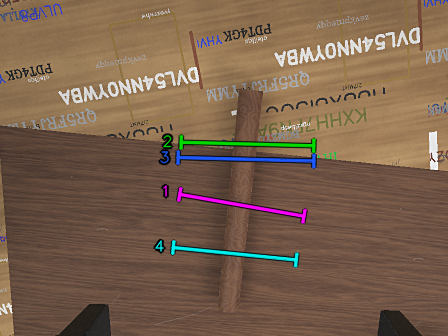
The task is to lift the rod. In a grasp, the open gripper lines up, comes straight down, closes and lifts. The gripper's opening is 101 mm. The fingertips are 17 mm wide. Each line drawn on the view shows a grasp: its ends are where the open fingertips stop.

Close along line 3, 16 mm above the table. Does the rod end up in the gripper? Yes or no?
No
